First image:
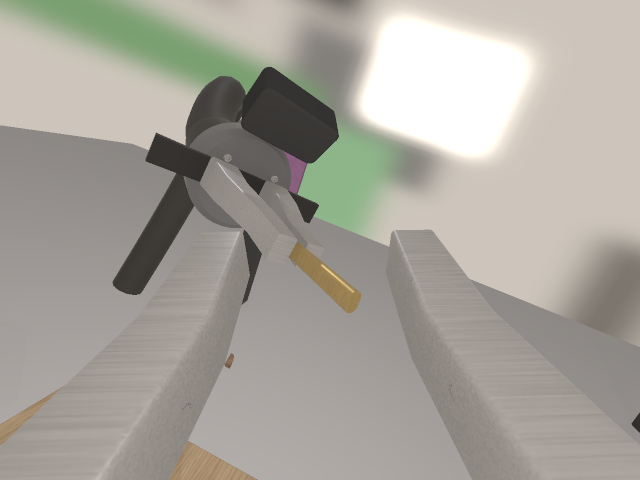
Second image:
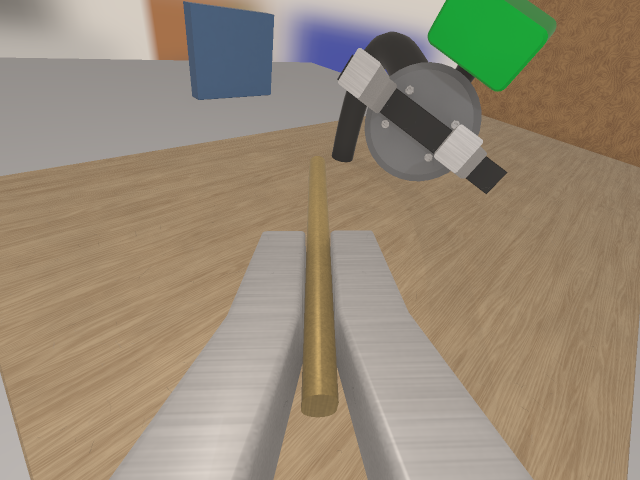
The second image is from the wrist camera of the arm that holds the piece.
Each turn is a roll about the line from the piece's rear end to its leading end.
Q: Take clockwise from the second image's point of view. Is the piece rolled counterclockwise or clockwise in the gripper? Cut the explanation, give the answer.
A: clockwise
